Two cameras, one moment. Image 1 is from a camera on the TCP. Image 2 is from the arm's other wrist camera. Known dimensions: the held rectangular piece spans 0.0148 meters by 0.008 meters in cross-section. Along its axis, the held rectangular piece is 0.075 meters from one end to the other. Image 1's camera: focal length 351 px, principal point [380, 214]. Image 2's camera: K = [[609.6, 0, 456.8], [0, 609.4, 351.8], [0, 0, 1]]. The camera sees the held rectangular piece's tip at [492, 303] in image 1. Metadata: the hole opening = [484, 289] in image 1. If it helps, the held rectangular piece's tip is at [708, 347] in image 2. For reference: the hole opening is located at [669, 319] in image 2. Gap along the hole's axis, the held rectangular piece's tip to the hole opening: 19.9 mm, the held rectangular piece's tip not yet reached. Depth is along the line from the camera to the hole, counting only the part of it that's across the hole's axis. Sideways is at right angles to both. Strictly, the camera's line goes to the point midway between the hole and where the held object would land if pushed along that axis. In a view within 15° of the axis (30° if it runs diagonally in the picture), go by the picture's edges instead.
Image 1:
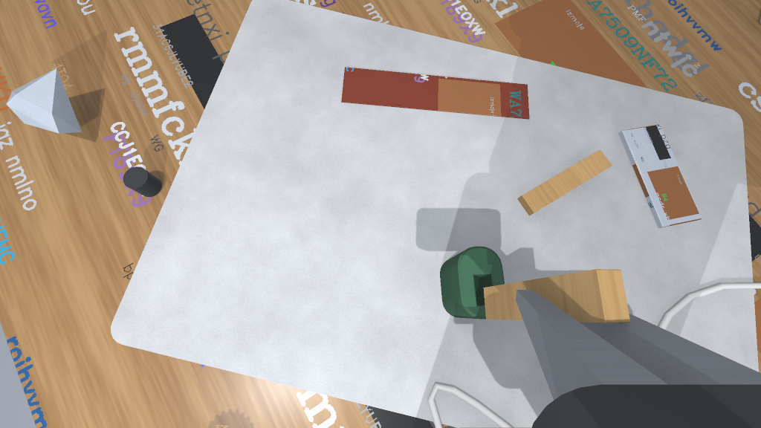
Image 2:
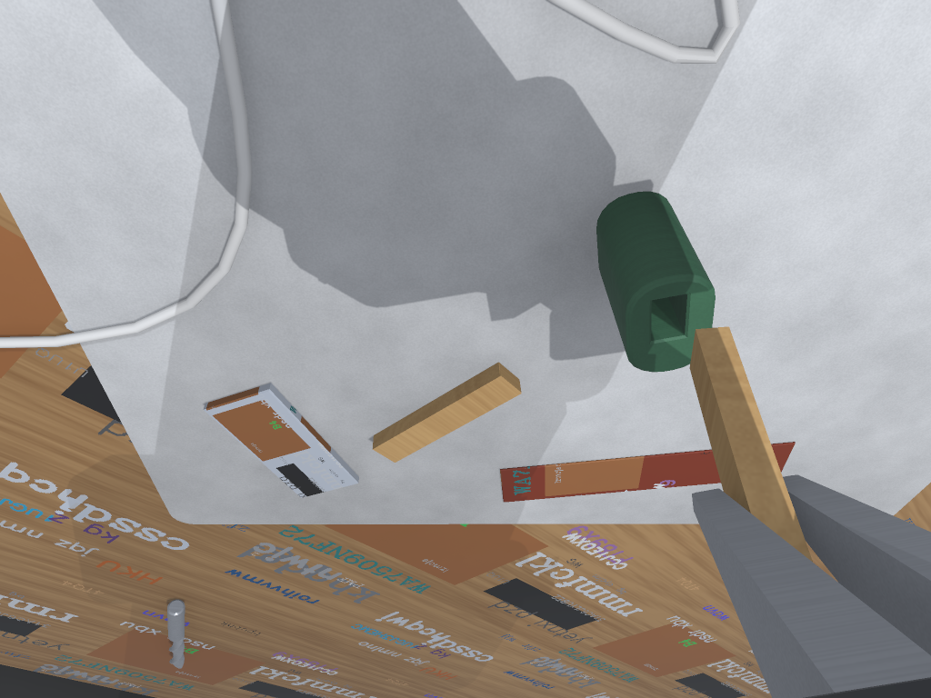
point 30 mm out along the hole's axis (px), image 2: [701, 398]
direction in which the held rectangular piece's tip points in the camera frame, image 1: [-0.16, 0.27, 0.95]
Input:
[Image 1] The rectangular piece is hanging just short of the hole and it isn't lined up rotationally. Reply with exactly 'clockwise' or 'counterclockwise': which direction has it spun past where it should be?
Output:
clockwise
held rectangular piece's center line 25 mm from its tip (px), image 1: [519, 301]
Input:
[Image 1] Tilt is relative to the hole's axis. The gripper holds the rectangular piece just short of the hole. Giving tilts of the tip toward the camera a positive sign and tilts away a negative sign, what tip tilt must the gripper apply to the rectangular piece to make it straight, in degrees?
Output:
-5°
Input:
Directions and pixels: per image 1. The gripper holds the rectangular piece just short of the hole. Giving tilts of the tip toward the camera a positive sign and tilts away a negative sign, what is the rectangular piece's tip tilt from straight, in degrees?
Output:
+5°
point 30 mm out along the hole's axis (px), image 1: [507, 285]
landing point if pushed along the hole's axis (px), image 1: [478, 304]
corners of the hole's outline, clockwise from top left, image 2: [652, 301], [688, 295], [685, 336], [651, 342]
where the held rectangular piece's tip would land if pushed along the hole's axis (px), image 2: [685, 297]
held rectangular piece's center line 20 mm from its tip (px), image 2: [727, 407]
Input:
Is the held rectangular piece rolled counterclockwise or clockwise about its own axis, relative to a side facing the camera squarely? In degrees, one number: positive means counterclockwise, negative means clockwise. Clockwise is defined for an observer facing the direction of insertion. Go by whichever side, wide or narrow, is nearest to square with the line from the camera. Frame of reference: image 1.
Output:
-4
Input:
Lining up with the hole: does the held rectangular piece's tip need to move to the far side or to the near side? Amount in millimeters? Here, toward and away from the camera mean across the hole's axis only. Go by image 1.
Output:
far side, 4.8 mm
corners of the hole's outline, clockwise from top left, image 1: [473, 274], [491, 273], [495, 304], [477, 305]
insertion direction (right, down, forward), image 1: [-0.07, 0.27, 0.96]
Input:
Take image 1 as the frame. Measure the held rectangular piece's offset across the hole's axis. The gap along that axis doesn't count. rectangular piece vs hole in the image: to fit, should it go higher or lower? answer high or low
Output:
high
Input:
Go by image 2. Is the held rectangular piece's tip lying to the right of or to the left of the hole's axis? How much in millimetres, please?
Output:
right, 6.4 mm
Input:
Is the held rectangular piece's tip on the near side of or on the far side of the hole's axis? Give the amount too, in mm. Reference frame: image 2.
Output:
near side, 5.9 mm
